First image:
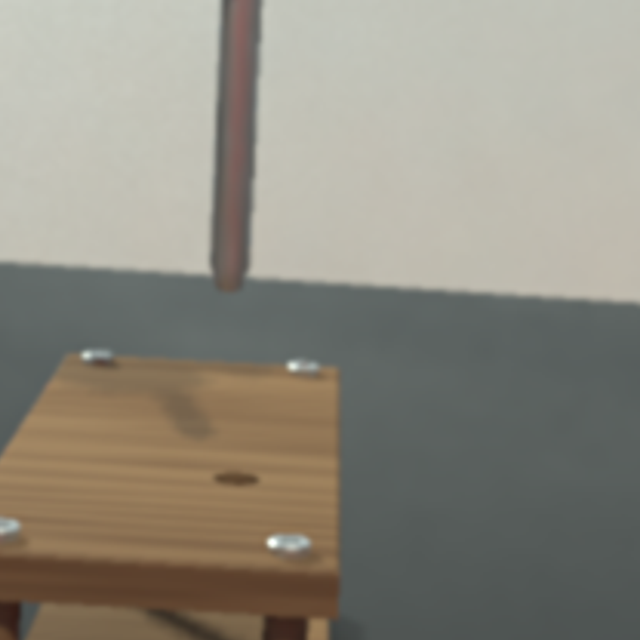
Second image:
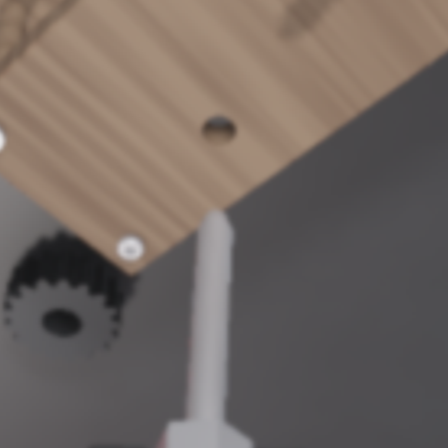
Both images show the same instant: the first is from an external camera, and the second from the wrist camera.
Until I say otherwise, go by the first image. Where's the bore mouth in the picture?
(236, 479)

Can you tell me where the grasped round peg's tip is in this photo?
(229, 289)

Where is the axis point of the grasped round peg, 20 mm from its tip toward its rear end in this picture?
(236, 124)

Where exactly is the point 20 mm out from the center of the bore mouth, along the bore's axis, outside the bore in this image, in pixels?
(243, 317)

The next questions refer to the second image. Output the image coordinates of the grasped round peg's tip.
(215, 217)

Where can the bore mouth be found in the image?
(219, 130)

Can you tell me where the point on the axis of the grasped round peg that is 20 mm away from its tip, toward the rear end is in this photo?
(210, 319)

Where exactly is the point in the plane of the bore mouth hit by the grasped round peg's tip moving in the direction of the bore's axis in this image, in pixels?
(217, 118)

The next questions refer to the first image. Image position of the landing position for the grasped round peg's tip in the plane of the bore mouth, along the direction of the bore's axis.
(220, 475)

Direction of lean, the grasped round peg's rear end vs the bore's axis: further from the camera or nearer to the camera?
nearer

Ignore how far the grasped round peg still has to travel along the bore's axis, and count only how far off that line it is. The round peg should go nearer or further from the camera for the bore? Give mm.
Nearer, 1 mm.

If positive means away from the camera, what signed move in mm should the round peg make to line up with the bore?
-1 mm
